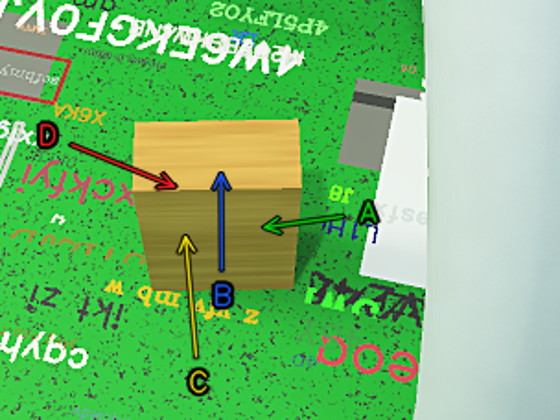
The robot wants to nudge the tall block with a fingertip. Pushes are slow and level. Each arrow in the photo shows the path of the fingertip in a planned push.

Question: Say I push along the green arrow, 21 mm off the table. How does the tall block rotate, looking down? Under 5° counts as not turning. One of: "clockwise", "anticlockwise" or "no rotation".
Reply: no rotation

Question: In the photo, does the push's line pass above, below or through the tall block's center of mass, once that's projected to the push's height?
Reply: Through it

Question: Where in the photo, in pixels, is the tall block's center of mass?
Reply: (219, 211)

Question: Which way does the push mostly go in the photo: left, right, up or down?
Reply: left

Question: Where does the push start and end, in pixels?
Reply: From (343, 216) to (264, 227)
